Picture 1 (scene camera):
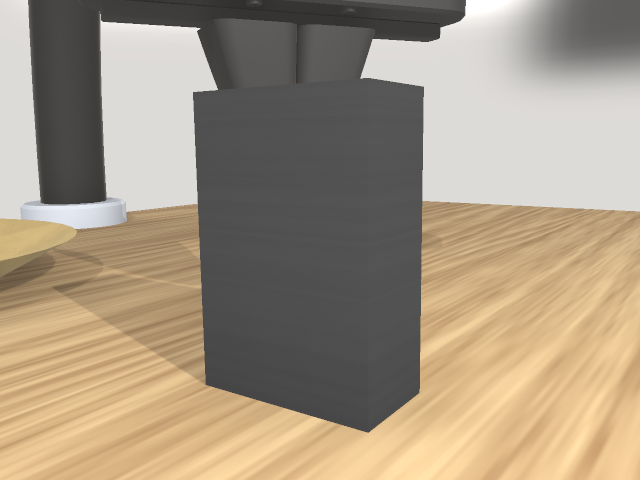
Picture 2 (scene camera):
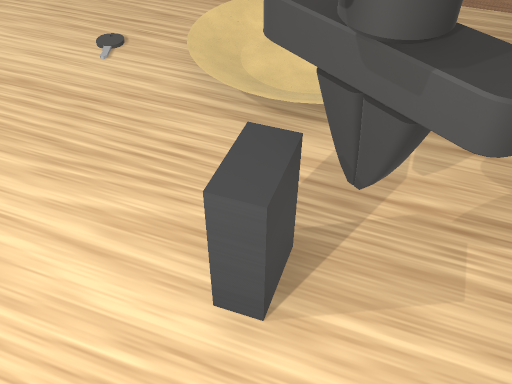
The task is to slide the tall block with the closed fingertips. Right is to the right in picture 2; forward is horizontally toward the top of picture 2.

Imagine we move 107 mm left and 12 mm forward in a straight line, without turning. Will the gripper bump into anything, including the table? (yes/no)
yes
